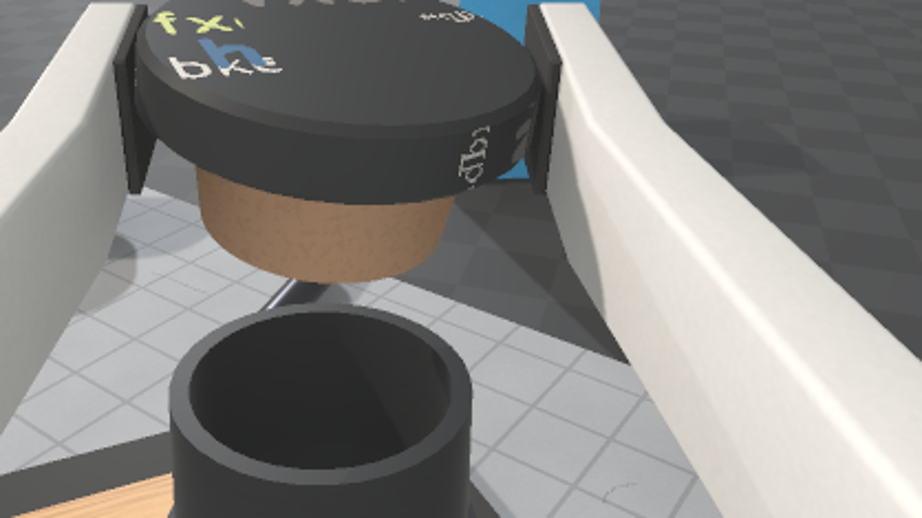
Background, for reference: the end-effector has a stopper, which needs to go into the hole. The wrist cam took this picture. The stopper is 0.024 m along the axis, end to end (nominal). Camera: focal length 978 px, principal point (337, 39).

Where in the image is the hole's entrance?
(321, 380)
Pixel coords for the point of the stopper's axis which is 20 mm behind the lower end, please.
(338, 67)
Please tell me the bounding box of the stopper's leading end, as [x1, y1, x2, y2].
[201, 155, 440, 283]
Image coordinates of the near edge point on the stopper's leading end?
(320, 283)
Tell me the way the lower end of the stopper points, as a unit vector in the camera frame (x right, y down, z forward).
[-0.10, 0.93, 0.36]
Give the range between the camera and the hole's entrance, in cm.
13.8 cm
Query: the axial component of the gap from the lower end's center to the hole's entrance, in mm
24.3 mm
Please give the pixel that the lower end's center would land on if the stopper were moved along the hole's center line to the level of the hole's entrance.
(322, 380)
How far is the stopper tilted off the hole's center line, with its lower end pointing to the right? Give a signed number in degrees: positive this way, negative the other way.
-6
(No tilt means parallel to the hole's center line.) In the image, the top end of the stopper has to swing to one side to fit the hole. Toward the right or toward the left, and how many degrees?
Toward the left, 6°
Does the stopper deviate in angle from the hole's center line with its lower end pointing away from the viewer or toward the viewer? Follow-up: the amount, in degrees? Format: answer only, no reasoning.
Away, 6 deg
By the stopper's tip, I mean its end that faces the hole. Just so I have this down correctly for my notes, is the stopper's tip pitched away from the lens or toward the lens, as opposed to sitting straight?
Away
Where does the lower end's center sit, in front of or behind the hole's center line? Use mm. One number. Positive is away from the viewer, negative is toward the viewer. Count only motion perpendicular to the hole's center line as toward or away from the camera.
+0.1
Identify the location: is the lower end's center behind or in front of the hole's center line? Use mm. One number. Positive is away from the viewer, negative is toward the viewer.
+0.1
